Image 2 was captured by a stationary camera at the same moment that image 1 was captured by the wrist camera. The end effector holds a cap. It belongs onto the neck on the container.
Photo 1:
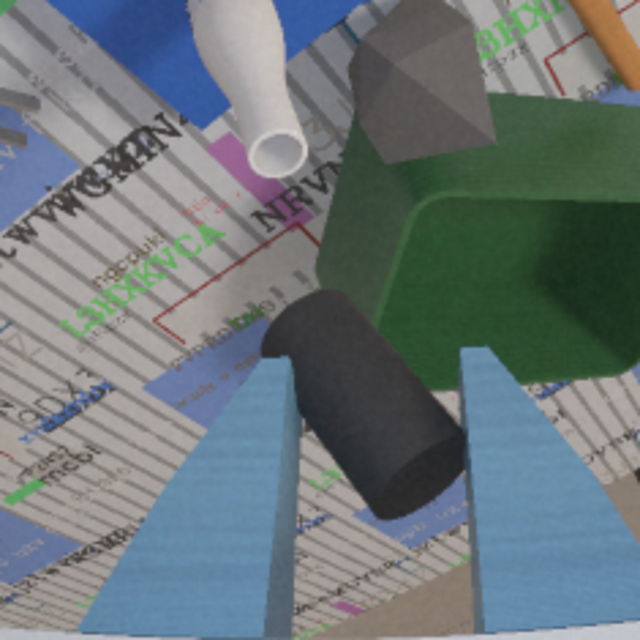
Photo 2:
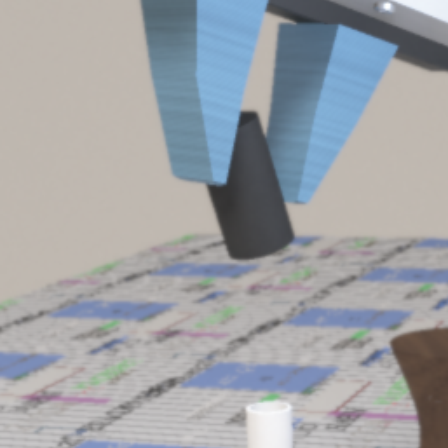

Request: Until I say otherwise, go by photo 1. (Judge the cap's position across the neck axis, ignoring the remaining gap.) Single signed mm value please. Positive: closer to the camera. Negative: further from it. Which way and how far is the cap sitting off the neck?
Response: -4.2

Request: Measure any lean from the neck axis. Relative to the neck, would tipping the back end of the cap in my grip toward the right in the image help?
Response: No

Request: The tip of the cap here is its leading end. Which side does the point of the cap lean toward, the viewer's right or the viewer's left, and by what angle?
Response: The viewer's left, 17°

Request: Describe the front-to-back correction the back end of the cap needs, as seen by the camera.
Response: Leaning toward the camera

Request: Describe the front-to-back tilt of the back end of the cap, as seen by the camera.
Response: Leaning away from the camera

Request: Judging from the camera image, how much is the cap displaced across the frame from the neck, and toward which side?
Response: 4.4 mm toward the left

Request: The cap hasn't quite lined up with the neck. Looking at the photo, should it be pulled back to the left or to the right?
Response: It should be pulled back to the right.
